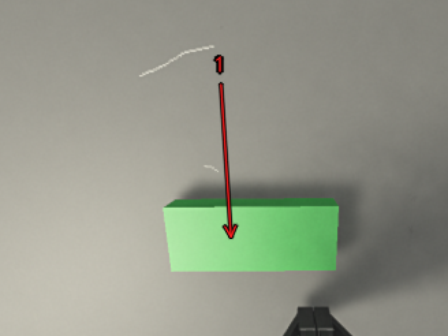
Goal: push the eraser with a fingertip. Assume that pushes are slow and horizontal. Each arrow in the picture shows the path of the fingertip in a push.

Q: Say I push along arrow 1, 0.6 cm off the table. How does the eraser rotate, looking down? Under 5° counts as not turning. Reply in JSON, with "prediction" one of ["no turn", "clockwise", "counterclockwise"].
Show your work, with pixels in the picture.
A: The push goes from (221, 84) to (230, 236).
In the picture, it goes mostly down.
The center of mass is at (253, 234).
The push's line passes left of the center of mass.
Pushing down, left of the center of mass, turns it counterclockwise.
Answer: {"prediction": "counterclockwise"}
